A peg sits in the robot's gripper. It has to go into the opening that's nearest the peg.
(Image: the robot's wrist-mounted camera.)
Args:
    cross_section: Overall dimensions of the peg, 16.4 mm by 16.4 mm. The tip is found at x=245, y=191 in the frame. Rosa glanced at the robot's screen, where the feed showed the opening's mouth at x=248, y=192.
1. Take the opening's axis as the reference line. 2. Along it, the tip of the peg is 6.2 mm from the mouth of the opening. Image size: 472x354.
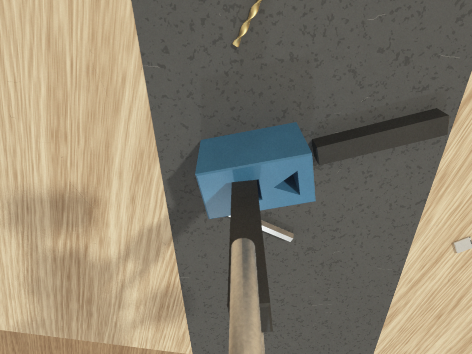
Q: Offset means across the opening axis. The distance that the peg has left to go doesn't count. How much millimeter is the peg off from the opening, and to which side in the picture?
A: 1.9 mm to the left
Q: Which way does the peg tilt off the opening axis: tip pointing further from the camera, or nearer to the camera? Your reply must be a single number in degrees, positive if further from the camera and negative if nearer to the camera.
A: +4
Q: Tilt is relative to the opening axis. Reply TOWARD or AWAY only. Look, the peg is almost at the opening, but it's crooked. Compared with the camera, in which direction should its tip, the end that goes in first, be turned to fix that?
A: TOWARD
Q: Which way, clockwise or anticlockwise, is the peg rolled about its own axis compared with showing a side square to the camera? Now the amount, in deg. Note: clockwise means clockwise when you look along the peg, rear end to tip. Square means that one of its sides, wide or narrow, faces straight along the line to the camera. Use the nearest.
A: anticlockwise, 4°
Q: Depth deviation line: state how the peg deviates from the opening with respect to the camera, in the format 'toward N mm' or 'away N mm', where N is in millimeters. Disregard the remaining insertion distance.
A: toward 5.2 mm
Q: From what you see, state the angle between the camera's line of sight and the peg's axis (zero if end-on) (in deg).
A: 30°
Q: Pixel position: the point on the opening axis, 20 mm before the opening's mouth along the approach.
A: x=250, y=209
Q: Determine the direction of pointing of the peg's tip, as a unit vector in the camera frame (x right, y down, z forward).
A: [0.00, -0.47, 0.88]
